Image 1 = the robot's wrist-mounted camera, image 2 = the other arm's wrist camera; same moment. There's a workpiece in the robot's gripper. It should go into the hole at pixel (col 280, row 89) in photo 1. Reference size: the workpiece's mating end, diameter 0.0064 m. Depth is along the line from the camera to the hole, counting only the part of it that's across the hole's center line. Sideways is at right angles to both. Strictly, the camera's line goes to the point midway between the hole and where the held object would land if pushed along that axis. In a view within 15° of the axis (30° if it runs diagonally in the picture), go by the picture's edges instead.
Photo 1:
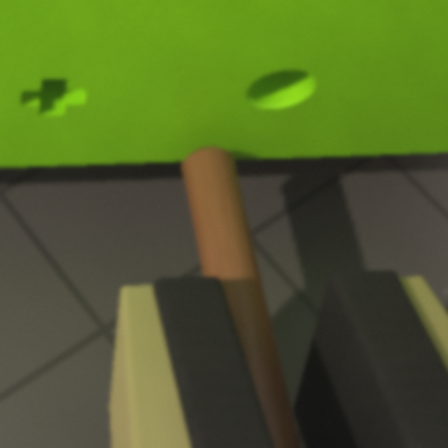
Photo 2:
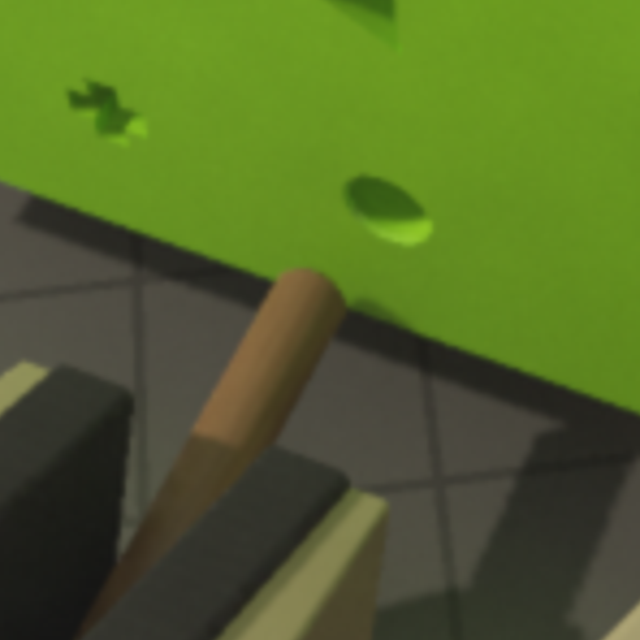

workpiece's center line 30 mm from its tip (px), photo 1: (255, 386)

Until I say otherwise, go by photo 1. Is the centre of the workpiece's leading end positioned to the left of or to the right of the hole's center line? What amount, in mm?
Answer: left, 9.8 mm

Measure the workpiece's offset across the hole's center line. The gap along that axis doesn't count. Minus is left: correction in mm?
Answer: 9.8 mm
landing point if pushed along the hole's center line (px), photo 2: (326, 271)
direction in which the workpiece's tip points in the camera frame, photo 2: [0.36, -0.65, 0.67]
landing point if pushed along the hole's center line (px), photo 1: (203, 144)
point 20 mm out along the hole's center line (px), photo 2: (268, 403)
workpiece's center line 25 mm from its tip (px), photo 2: (181, 532)
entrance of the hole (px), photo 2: (386, 210)
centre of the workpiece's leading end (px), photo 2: (317, 286)
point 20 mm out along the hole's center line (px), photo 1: (312, 246)

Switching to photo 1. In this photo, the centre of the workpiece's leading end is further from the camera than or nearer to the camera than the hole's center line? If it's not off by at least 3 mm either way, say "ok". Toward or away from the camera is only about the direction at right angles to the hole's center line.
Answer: further

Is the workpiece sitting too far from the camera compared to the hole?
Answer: Yes
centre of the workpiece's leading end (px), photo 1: (205, 155)

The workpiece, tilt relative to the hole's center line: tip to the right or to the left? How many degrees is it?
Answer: left, 3°

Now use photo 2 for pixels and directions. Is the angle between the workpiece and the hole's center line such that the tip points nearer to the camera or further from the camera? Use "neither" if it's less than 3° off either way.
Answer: neither
